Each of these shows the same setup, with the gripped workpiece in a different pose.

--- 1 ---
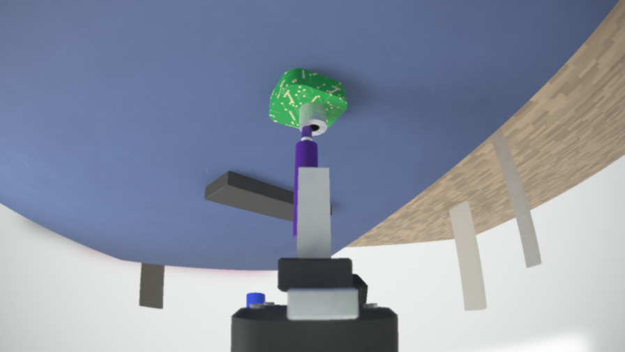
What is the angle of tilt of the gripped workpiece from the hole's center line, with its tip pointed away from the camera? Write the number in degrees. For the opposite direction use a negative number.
0

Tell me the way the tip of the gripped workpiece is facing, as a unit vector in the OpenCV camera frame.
[0.00, -0.90, 0.43]

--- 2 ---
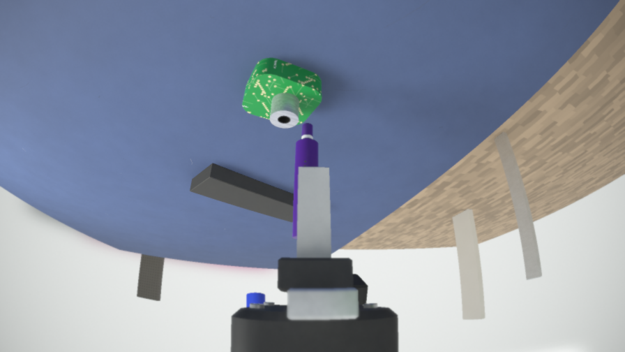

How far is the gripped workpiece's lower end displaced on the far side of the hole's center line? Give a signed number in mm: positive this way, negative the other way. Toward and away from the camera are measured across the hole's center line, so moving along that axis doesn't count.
+3.7

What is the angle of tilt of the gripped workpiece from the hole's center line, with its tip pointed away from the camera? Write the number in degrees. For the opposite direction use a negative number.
-3

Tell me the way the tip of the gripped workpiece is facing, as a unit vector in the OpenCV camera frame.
[0.01, -0.93, 0.38]

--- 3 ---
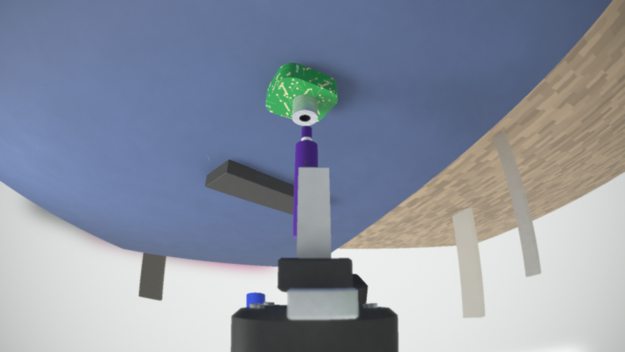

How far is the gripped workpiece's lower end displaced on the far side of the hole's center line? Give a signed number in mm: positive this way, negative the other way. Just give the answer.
-5.6

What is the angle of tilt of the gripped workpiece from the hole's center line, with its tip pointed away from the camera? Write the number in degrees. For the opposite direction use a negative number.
0

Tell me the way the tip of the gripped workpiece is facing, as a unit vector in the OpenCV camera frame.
[0.00, -0.90, 0.43]

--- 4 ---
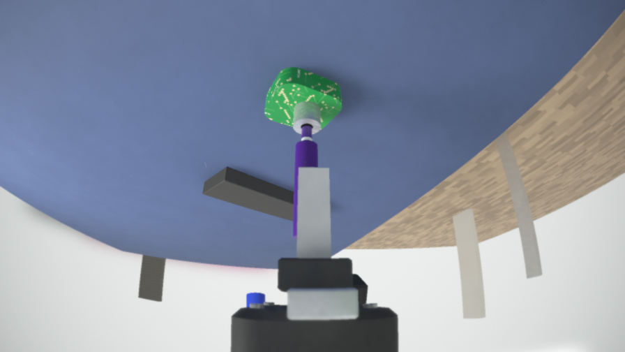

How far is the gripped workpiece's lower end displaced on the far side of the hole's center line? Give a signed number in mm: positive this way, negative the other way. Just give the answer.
0.0

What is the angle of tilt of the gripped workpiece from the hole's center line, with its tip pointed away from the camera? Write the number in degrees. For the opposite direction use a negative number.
0

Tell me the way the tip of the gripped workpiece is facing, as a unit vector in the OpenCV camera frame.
[0.00, -0.90, 0.43]

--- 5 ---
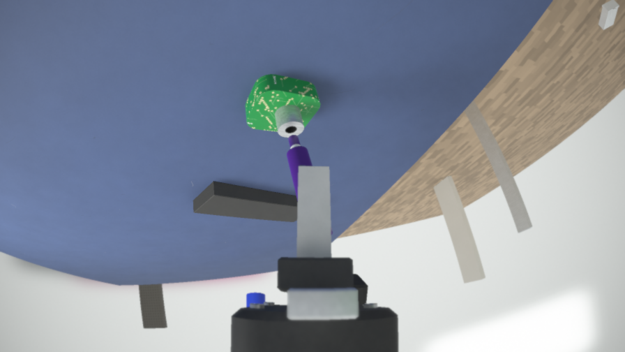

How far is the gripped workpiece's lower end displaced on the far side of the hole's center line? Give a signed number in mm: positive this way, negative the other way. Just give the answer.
+1.3

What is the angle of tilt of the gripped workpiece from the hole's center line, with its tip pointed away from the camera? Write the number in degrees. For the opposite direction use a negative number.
+9

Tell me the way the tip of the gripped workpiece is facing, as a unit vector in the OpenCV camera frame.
[-0.24, -0.81, 0.54]

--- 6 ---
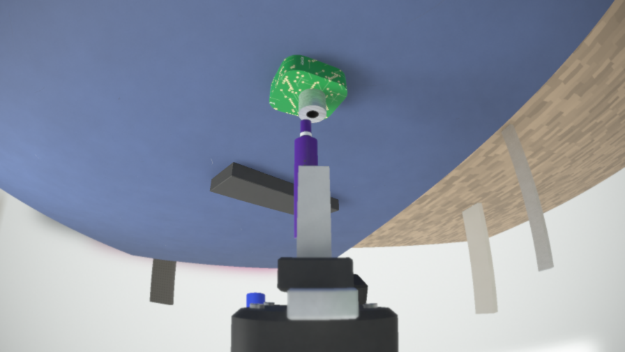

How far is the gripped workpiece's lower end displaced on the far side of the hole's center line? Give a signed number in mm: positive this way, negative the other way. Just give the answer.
-1.3

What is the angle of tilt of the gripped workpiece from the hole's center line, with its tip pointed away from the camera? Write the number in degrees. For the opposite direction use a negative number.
-9

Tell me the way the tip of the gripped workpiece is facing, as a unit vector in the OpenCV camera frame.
[-0.01, -0.96, 0.29]

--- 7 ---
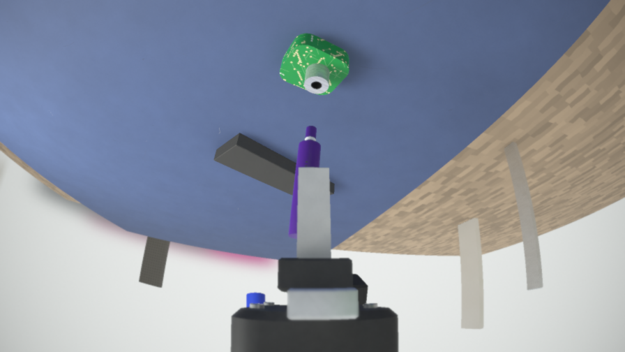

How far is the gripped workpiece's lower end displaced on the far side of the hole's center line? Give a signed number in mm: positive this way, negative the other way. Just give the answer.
+1.2

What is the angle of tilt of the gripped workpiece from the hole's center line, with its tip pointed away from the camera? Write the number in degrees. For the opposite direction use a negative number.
0

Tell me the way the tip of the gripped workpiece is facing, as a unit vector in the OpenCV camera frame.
[0.08, -0.90, 0.44]

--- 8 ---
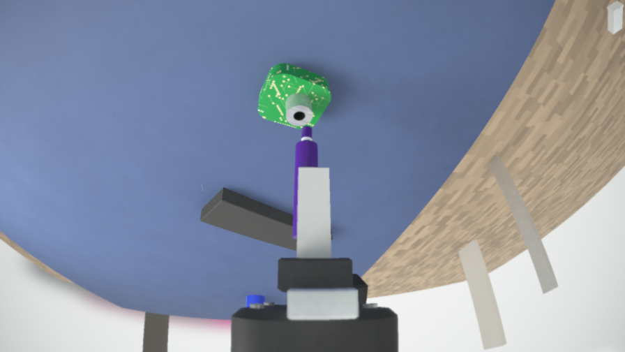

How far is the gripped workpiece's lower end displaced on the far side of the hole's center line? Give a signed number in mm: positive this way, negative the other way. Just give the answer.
+1.4

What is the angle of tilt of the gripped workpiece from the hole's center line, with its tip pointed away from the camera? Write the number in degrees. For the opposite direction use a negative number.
-12

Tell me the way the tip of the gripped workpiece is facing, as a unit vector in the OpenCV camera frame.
[0.00, -0.90, 0.43]
